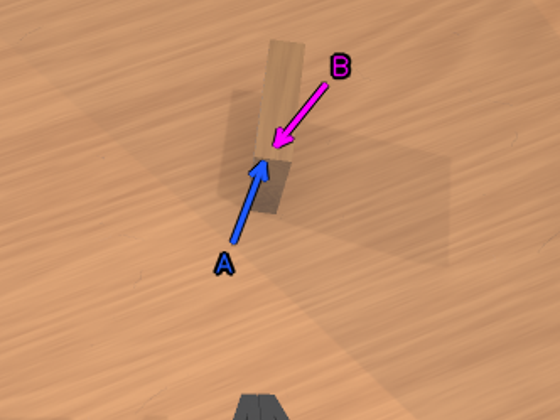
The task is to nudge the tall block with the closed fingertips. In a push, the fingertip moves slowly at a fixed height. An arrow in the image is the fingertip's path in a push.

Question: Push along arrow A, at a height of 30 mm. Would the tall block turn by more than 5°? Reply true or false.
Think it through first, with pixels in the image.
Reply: The push goes from (233, 241) to (263, 163).
In the image, it goes mostly up.
The center of mass is at (273, 134). Projected to the push's height, it's at (272, 140).
The push's line passes through the center of mass.
Pushing up, through the center of mass, slides it with almost no turn.
Answer: false
